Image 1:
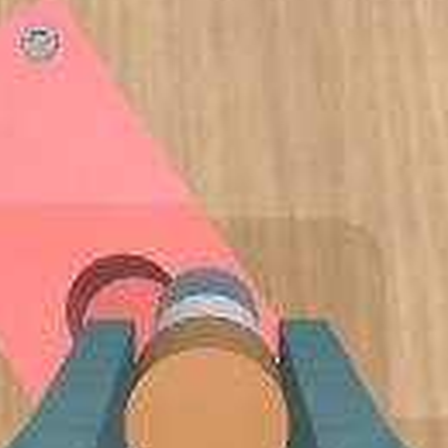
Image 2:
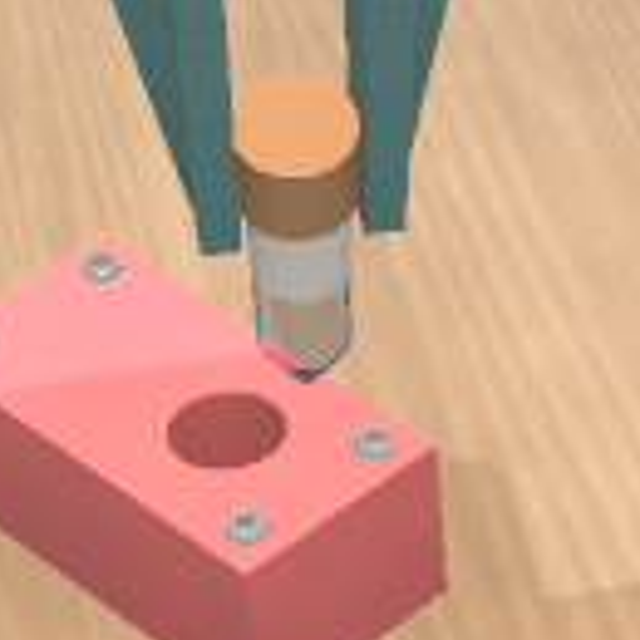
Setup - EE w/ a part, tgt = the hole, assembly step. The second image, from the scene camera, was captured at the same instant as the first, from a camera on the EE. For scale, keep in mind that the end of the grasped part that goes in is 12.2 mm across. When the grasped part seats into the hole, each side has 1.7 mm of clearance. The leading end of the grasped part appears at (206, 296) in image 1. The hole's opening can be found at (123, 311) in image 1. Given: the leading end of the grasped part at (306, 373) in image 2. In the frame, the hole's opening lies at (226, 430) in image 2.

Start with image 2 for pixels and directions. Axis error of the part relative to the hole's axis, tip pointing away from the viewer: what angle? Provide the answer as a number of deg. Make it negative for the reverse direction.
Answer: 19
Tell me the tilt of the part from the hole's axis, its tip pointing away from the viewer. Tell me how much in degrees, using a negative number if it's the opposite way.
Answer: 19
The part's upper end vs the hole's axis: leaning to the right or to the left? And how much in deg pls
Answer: 1 degree right
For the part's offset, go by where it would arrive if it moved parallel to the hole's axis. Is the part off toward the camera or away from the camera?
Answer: away from the camera
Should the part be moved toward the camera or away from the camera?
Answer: toward the camera
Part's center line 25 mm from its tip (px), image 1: (206, 344)
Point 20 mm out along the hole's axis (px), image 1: (112, 293)
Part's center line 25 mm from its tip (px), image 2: (301, 268)
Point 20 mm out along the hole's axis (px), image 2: (209, 310)
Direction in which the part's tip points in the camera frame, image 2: [-0.15, 0.48, 0.87]
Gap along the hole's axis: 6 mm
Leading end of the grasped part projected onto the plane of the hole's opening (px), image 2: (311, 411)
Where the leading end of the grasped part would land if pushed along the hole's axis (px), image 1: (207, 302)
